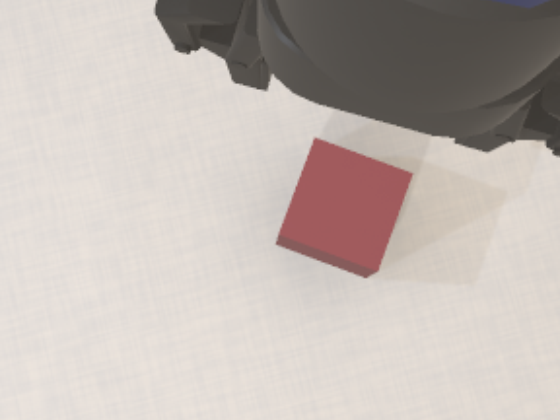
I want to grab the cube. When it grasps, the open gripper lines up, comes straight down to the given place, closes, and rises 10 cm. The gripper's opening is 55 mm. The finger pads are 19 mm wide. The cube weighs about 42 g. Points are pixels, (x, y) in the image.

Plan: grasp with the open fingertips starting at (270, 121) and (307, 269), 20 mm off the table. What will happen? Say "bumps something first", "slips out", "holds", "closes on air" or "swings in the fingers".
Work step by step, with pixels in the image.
Way in: clear.
The fingers overlap it by 16 mm from their tips.
They meet a corner or a slope.
That's too steep for friction to hold.
Answer: slips out
